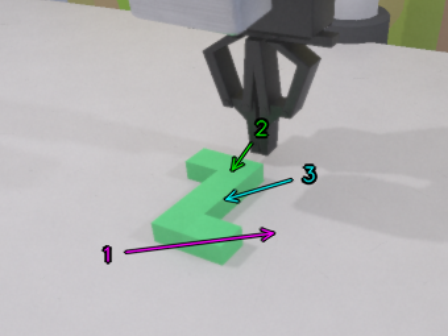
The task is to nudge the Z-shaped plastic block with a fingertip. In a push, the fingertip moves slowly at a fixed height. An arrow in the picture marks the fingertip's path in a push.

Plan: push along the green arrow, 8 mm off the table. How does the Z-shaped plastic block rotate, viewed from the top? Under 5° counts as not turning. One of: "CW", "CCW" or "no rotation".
no rotation

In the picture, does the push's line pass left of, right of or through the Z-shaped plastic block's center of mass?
Through it

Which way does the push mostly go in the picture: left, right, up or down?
down
